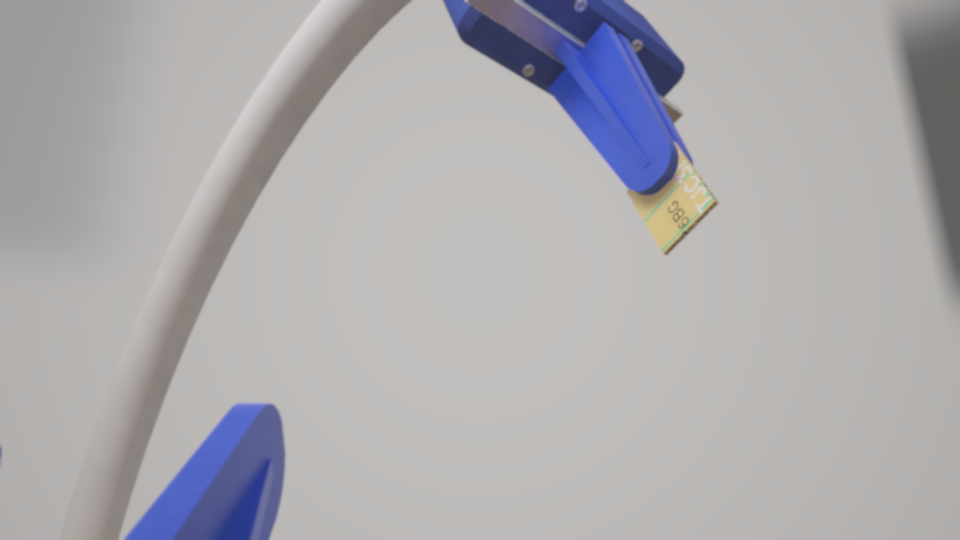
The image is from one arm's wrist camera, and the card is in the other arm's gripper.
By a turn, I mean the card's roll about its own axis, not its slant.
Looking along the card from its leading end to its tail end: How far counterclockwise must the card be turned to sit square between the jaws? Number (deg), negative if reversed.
-5
